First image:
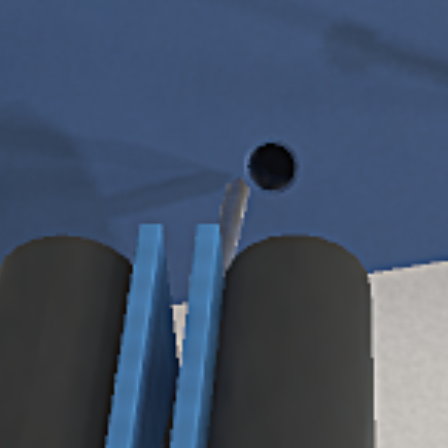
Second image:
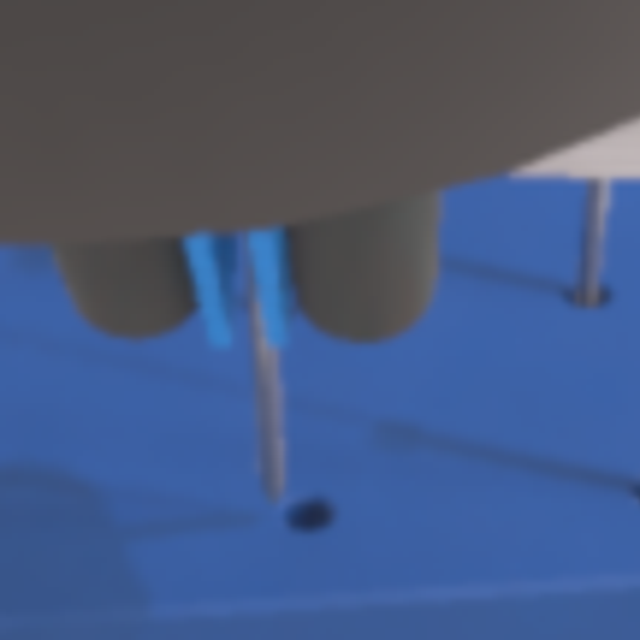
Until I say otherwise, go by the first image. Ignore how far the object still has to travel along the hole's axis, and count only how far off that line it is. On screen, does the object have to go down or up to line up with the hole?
Up
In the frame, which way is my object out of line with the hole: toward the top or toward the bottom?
bottom
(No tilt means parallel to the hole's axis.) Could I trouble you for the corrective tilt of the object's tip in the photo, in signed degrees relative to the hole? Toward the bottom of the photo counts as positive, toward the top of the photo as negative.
+16.8°
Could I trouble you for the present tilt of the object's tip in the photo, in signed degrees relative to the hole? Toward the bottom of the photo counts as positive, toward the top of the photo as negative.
-16.8°
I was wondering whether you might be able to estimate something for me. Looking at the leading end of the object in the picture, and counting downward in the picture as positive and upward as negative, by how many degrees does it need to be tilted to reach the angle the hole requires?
+16.8°
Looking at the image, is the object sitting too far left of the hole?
Yes
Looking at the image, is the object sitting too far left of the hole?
Yes
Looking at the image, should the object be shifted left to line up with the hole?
No
